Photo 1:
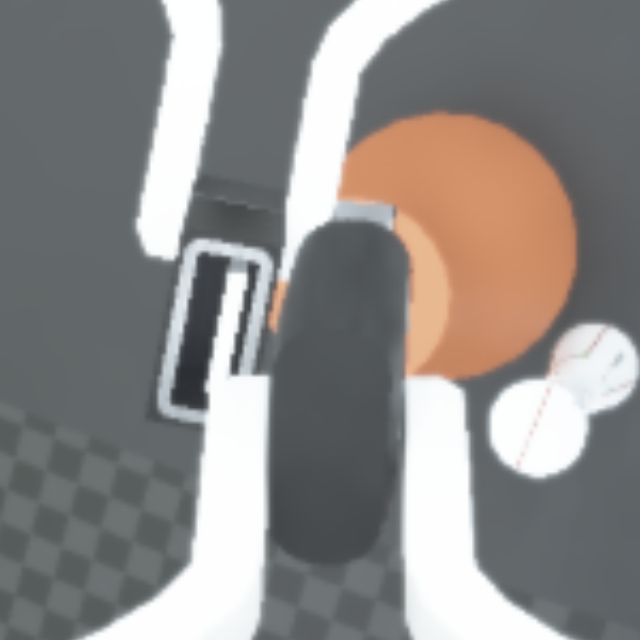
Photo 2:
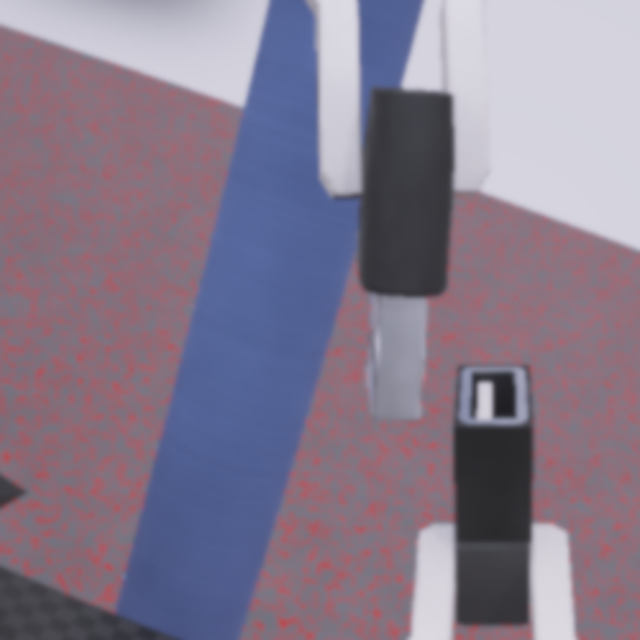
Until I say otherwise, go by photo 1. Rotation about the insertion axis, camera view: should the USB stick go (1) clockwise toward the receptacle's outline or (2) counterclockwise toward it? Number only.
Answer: 1
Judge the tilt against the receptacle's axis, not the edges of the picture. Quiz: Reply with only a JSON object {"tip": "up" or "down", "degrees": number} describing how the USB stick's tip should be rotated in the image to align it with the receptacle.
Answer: {"tip": "down", "degrees": 7}
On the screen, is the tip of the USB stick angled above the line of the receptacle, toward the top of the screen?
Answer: Yes
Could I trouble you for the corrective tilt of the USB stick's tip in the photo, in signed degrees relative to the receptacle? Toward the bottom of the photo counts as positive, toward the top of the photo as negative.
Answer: +7°
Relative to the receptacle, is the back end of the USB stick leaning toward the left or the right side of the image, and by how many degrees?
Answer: Toward the left side, 5 degrees
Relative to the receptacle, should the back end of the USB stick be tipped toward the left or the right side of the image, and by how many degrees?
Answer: Toward the right side, 5 degrees
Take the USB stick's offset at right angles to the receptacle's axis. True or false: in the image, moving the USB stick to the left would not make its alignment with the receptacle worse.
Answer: True
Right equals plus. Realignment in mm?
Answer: -11 mm
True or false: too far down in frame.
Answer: False
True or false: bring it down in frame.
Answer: True
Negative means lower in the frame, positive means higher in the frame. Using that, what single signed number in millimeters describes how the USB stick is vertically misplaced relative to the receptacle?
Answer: +5 mm
